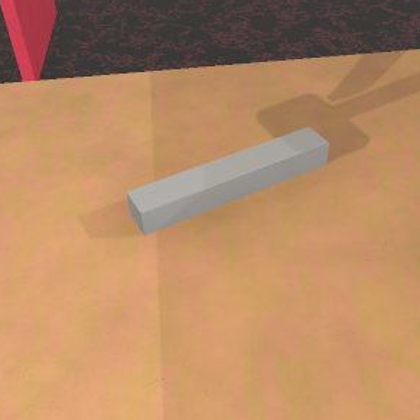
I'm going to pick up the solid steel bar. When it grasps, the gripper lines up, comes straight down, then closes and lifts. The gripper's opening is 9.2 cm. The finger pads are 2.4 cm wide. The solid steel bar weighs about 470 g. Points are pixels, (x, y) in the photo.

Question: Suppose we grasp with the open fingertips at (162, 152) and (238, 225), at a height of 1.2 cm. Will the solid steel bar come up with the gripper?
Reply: Yes
